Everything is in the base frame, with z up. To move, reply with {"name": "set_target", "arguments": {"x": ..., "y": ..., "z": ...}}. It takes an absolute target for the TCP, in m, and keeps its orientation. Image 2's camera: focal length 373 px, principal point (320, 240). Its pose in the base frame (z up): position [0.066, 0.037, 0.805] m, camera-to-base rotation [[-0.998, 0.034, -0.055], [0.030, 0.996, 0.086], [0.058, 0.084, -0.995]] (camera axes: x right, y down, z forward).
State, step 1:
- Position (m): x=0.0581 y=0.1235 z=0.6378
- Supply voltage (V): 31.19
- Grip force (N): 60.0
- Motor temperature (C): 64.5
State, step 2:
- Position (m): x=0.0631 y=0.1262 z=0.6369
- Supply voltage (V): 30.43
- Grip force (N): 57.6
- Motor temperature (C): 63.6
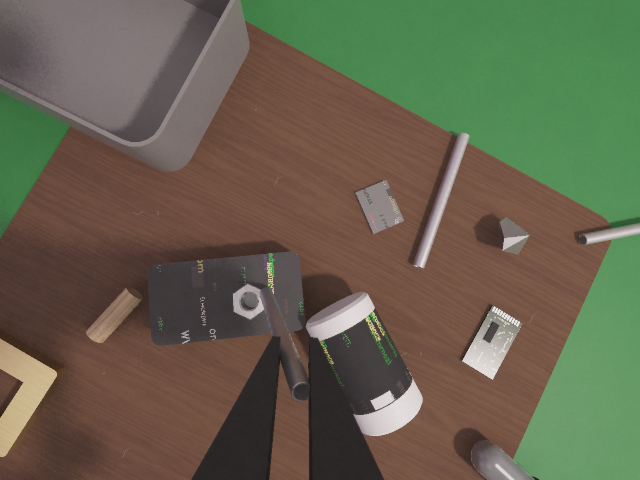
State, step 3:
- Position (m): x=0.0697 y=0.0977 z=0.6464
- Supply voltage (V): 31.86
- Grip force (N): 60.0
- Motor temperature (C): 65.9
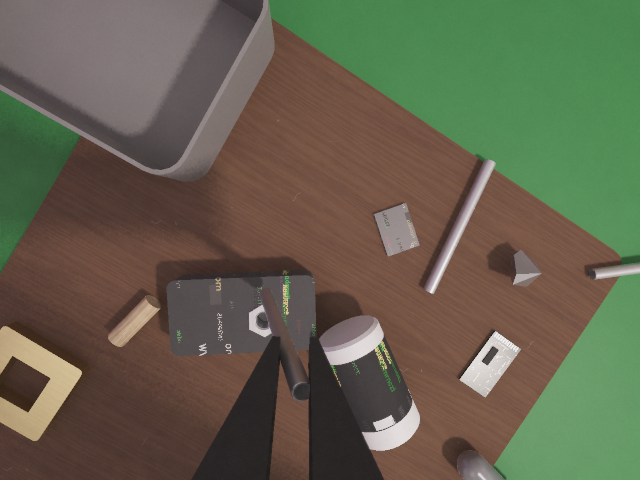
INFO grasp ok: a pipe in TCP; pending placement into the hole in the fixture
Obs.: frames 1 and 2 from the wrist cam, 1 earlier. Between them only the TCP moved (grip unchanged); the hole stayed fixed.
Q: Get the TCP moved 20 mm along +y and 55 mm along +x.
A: {"name": "set_target", "arguments": {"x": 0.1247, "y": 0.1177, "z": 0.6464}}
